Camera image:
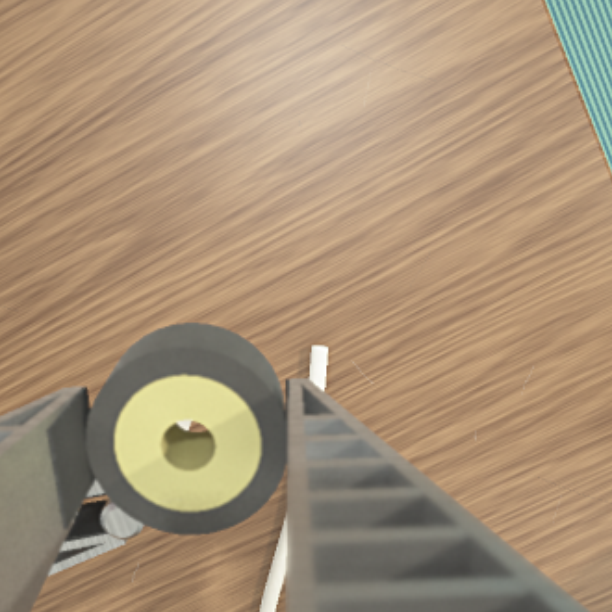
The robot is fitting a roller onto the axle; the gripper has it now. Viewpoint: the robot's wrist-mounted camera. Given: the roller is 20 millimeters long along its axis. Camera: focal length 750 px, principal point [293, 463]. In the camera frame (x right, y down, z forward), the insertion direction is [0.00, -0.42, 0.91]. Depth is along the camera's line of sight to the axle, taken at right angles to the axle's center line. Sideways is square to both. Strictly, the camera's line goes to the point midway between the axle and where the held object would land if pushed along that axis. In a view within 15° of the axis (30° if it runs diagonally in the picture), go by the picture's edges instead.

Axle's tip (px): [121, 523]
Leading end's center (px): [196, 409]
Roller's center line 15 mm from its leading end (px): [190, 435]
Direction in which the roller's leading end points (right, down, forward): [-0.05, -0.39, 0.92]
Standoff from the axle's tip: 1.5 mm
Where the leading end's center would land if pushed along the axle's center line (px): [196, 407]
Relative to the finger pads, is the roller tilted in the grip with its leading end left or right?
Left
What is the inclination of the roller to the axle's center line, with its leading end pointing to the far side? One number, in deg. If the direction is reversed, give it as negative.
3
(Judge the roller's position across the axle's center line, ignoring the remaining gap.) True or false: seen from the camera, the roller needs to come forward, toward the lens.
False
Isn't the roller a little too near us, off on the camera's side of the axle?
Yes
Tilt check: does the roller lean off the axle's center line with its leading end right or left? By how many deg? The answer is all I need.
2 deg left
